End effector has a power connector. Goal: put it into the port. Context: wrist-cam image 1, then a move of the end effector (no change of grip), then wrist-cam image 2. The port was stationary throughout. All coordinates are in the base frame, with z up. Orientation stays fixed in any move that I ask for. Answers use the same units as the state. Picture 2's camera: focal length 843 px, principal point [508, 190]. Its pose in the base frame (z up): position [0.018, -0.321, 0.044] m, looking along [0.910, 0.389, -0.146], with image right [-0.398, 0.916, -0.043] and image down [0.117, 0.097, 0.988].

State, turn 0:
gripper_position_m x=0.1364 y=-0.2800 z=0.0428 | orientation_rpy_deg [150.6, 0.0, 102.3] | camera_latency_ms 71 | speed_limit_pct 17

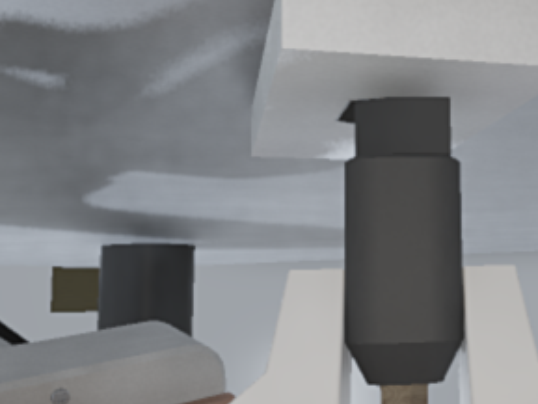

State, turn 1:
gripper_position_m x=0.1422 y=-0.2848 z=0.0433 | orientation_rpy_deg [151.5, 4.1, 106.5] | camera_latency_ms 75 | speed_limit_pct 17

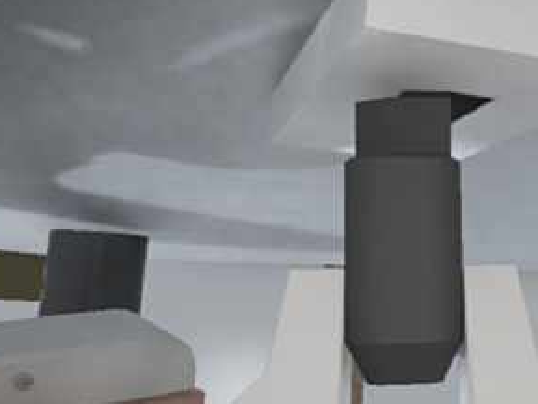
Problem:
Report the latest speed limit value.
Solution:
17%
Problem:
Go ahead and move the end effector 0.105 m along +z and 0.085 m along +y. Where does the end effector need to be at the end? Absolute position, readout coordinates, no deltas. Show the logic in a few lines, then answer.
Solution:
Now at x=0.1422 y=-0.2848 z=0.0433
Move by x=0.0000 y=0.0850 z=0.1050
x: 0.1422 + 0.0000 = 0.1422
y: -0.2848 + 0.0850 = -0.1998
z: 0.0433 + 0.1050 = 0.1483
Answer: x=0.1422 y=-0.1998 z=0.1483
